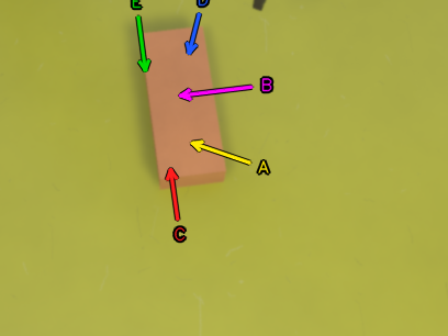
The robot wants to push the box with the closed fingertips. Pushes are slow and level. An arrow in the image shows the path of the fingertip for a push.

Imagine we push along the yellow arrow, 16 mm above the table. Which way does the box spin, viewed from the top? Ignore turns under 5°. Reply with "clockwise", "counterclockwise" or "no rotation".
clockwise
